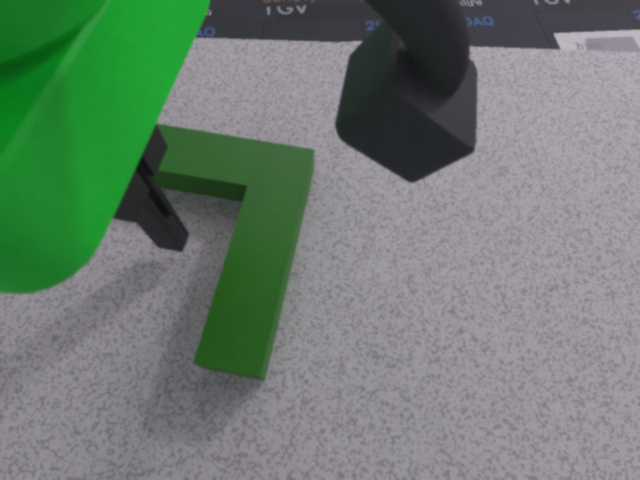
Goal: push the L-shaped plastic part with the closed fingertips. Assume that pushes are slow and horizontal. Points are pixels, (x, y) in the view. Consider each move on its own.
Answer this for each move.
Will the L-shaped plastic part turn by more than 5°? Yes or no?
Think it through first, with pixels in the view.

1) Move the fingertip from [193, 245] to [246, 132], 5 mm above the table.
Center of mass: [235, 214]
Looking along the push, its line passes 14 mm left of the center of mass.
Pushing on the left turns it clockwise.
Answer: Yes

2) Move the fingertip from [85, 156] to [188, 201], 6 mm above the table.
Center of mass: [235, 214]
Looking along the push, its line passes 2 mm right of the center of mass.
That leaves almost no lever to turn it.
Answer: No

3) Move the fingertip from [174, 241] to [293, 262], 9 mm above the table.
Center of mass: [235, 214]
Looking along the push, its line passes 19 mm right of the center of mass.
Pushing on the right turns it counterclockwise.
Answer: Yes

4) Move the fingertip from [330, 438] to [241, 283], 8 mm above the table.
Center of mass: [235, 214]
Looking along the push, its line passes 14 mm left of the center of mass.
Pushing on the left turns it clockwise.
Answer: Yes

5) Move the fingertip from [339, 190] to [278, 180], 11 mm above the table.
Center of mass: [235, 214]
Looking along the push, its line passes 22 mm right of the center of mass.
Pushing on the right turns it counterclockwise.
Answer: Yes

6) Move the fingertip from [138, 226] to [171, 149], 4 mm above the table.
Center of mass: [235, 214]
Looking along the push, its line passes 47 mm left of the center of mass.
Pushing on the left turns it clockwise.
Answer: Yes
